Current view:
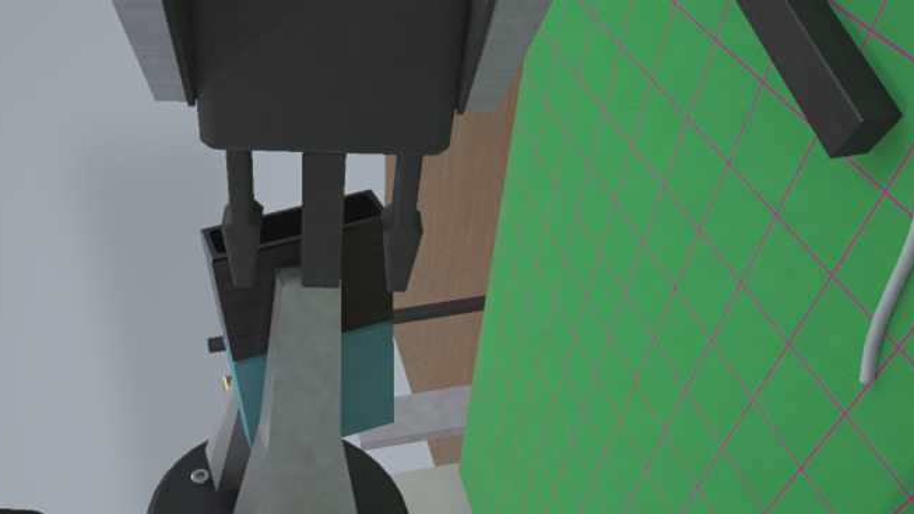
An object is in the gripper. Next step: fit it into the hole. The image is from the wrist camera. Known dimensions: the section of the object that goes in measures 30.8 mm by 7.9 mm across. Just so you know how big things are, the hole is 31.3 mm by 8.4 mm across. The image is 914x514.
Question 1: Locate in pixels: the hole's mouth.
(295,222)
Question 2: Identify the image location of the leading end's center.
(320,275)
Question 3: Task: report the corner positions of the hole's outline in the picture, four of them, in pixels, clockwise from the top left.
(207,230), (366,192), (382,214), (217,255)
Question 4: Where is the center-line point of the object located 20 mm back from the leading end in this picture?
(324,162)
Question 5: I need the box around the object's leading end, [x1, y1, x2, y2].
[233, 259, 406, 292]
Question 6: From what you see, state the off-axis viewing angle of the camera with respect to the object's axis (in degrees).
55
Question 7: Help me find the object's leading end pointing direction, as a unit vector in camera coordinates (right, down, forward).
[-0.02, 0.74, 0.68]
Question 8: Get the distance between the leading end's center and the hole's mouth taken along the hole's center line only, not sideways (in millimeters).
1.7
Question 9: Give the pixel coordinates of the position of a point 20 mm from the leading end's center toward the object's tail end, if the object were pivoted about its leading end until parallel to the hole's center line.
(310,165)
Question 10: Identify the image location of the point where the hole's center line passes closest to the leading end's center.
(294,215)
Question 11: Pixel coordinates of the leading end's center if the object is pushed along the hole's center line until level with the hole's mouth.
(321,283)
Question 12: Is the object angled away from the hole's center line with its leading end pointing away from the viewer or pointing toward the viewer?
Toward
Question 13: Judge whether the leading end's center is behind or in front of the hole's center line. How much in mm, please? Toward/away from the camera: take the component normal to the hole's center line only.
19.0 mm in front
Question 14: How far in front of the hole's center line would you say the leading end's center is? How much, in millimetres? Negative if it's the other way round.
19.0
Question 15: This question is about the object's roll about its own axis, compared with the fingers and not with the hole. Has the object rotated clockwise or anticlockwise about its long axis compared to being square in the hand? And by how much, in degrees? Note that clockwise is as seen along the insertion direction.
0 degrees
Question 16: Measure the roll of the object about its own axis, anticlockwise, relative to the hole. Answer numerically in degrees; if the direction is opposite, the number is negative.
-19
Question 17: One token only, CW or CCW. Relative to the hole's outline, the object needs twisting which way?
CCW
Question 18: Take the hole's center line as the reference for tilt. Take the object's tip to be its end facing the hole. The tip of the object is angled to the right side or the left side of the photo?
It is angled to the left side.
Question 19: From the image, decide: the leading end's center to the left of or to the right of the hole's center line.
Right
